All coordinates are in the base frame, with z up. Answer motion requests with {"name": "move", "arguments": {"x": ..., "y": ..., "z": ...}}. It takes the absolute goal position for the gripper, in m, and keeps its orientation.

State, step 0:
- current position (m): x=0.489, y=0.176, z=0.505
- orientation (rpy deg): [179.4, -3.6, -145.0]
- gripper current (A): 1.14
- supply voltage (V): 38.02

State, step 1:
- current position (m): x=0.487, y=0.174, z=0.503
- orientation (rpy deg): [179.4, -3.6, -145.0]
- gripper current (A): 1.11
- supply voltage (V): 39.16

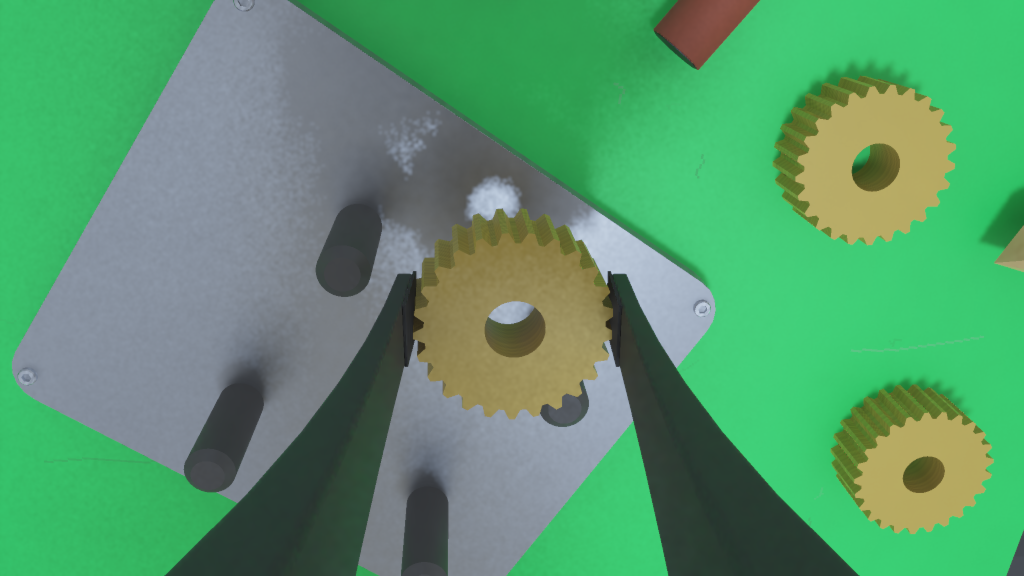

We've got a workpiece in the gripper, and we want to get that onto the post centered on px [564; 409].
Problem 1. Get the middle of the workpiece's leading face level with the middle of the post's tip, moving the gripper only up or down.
{"name": "move", "arguments": {"x": 0.487, "y": 0.174, "z": 0.501}}
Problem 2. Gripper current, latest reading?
1.11 A
